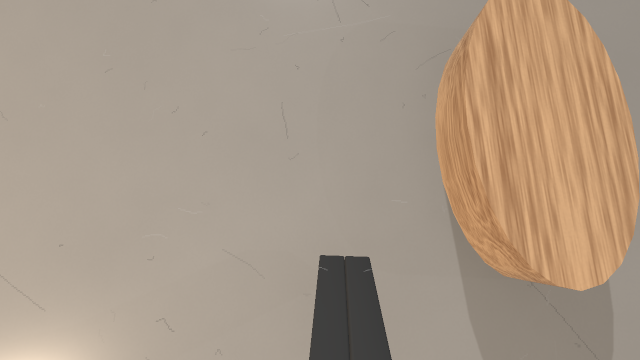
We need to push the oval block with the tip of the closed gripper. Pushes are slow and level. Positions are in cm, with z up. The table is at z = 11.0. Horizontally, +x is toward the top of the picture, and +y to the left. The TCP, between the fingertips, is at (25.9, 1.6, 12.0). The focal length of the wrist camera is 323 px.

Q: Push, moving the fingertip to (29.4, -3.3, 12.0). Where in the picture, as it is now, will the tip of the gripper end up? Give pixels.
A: (488, 162)

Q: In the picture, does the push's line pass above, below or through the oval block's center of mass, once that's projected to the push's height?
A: Through it

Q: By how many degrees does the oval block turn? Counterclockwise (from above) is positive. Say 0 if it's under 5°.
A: 0

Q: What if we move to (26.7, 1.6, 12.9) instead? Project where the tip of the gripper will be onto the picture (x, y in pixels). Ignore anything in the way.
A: (345, 245)
